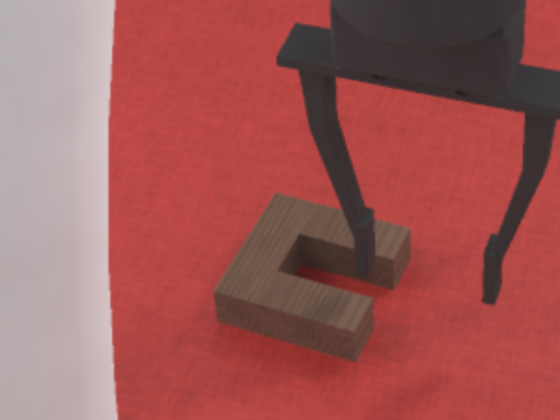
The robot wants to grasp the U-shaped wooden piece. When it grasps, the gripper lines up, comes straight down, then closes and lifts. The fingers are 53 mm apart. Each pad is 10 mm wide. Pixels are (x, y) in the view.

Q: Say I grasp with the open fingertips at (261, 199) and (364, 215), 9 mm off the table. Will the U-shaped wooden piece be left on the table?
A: Yes
